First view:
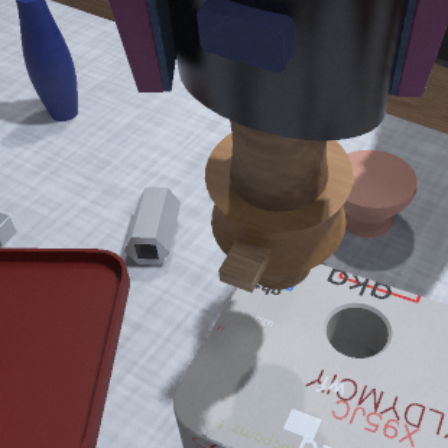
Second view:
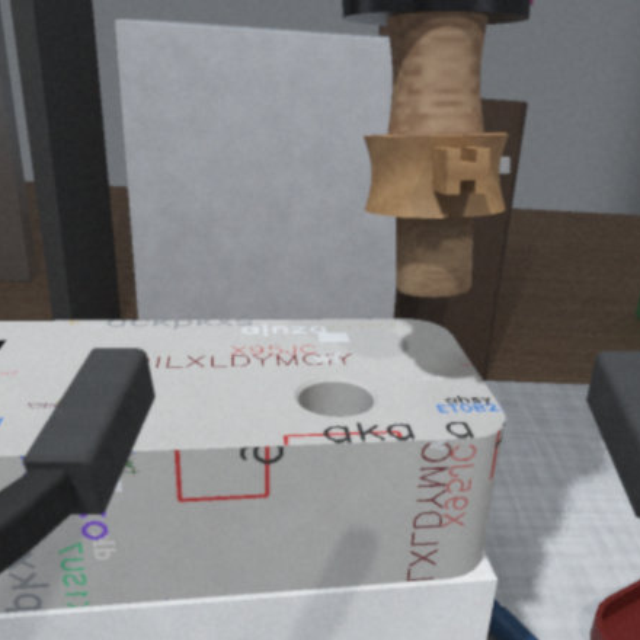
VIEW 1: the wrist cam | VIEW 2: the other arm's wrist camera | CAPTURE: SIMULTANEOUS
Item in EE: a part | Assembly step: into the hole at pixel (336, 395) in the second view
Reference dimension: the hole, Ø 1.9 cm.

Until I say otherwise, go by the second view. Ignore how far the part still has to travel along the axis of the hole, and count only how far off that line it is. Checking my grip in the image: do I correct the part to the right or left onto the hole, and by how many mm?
Left, 21.8 mm
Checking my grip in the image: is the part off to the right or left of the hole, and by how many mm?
Right, 21.8 mm
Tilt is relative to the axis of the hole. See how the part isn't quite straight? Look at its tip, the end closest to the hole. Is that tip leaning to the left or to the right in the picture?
Right
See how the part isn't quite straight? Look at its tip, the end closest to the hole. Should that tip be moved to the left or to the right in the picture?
Left
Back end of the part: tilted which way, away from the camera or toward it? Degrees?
Away from the camera, 7°
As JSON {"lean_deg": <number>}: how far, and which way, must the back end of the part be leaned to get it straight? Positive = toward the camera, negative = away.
{"lean_deg": 7}
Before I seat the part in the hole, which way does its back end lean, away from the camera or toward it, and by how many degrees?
Away from the camera, by 7 degrees.
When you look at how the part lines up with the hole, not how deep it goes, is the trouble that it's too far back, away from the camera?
Yes
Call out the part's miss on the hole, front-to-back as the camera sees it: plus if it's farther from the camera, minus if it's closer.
+11.1 mm
